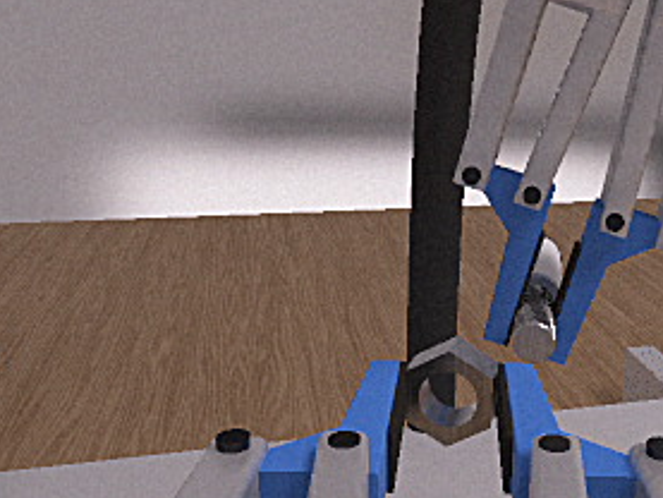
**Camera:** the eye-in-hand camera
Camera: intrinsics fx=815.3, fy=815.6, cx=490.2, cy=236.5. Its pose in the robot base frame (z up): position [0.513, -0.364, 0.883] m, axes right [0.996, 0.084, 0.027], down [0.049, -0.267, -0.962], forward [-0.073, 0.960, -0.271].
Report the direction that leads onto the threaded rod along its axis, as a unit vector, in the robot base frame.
[-0.02, 1.00, -0.10]
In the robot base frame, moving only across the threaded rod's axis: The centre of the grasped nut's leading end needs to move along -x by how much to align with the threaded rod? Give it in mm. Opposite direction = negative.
-14.3
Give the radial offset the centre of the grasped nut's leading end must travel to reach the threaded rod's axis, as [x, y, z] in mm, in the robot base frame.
[14.3, 0.1, -0.9]
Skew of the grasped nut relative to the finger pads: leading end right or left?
right
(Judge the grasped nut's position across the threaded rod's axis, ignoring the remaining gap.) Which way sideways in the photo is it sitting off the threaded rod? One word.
left
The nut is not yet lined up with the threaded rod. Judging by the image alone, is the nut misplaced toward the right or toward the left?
Toward the left
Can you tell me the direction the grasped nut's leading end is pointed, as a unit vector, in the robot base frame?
[0.05, 1.00, -0.06]
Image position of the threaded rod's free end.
(533, 343)
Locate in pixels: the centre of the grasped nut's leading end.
(456, 381)
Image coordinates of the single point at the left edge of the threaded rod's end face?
(512, 339)
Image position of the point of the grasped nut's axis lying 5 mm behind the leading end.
(451, 392)
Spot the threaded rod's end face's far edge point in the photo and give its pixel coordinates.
(530, 363)
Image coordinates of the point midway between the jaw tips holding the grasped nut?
(451, 387)
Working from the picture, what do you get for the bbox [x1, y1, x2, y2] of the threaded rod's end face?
[512, 323, 555, 364]
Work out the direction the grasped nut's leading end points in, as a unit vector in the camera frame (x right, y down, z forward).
[0.14, -0.21, 0.97]
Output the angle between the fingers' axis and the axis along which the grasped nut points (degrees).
10°
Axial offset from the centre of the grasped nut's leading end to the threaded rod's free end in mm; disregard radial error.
29.2 mm
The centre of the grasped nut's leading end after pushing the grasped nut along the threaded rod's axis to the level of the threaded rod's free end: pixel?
(470, 336)
